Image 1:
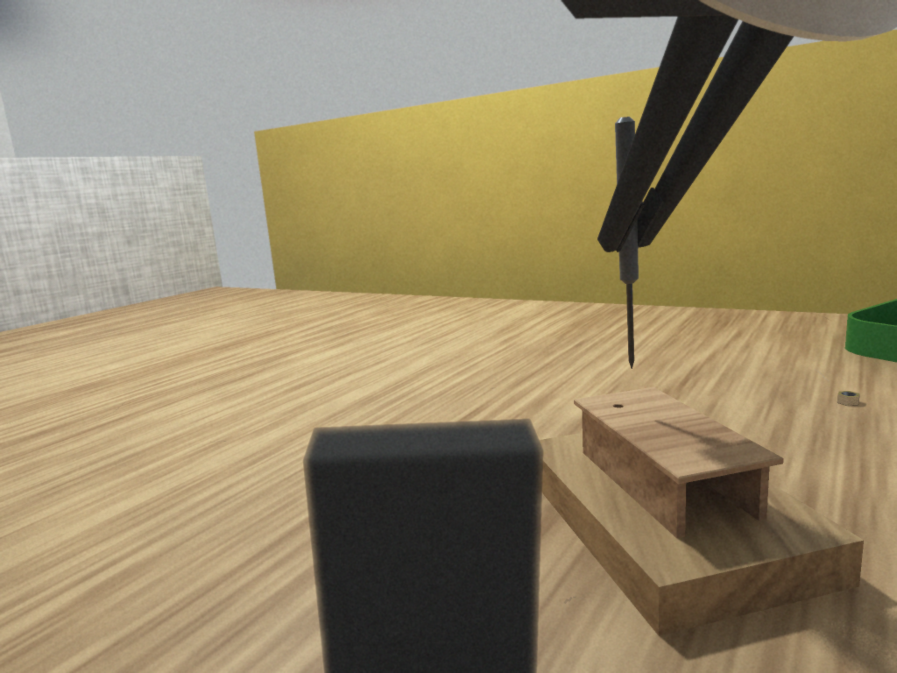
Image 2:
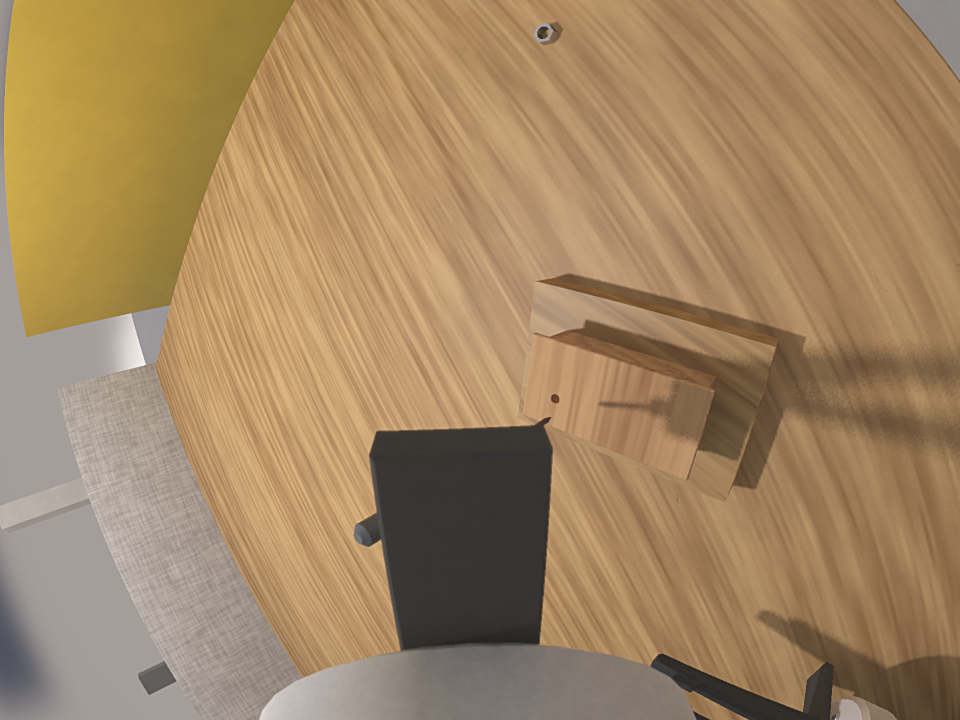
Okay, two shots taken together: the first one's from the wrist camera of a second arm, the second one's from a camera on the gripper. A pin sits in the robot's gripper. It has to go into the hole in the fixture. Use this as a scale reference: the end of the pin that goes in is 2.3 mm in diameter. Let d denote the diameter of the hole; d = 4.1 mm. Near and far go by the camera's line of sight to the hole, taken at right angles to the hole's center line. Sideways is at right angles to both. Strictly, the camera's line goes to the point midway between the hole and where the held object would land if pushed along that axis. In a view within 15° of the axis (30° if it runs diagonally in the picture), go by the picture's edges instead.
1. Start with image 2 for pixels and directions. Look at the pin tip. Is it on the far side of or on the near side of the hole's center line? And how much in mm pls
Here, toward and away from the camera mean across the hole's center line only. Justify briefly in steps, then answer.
Image 2: tip at [551, 417], hole at [555, 399]
Image 1: tip at [631, 368], hole at [618, 405]
Let g be the gap along the axis, d the offset away from image 2's camera, and s the offset downward in image 2
s ≈ 5.4 mm
In image 2 it looks 4.6 mm out along the axis: 0.58 g + 0.82 d - 0.02 s = 4.6
In image 1 it looks 14.1 mm out along the axis: 0.94 g + 0.1 d - 0.34 s = 14.1
Solving: g = 17.7 mm, d = -6.8 mm
Final answer: near side, 6.8 mm
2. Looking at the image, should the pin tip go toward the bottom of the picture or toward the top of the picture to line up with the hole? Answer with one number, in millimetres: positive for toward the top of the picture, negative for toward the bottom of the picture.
5.4
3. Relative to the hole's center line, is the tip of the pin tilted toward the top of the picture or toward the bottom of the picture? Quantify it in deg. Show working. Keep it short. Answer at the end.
Tip at [551, 417]
50 mm back along its center line: [465, 472]
If it were straight, that would be at [465, 468]
The difference has a component of 3.6 px toward the bottom of the picture
At about 3.32 px/mm, that's 3.6 / 3.32 = 1.1 mm
Its rear end leans asin(1.1 / 50) = 1° that way, so its tip points toward the top of the picture
Final answer: up, 1°
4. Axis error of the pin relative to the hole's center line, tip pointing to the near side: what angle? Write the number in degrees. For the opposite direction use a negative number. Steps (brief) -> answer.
Tip at [551, 417]
50 mm back along its center line: [465, 472]
If it were straight, that would be at [465, 468]
The difference has a component of 1.9 px to the far side
At about 2.2 px/mm, that's 1.9 / 2.2 = 0.9 mm
Its rear end leans asin(0.9 / 50) = 1° that way, so its tip points to the near side
Final answer: 1
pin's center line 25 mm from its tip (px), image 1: [629, 305]
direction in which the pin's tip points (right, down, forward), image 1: [0.10, 0.96, 0.25]
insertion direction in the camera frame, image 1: [0.07, 0.97, 0.24]
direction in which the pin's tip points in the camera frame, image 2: [0.62, -0.25, 0.74]
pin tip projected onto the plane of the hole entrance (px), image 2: [573, 403]
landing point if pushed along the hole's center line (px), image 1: [631, 412]
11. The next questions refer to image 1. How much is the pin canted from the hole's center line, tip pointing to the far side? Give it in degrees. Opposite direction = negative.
1
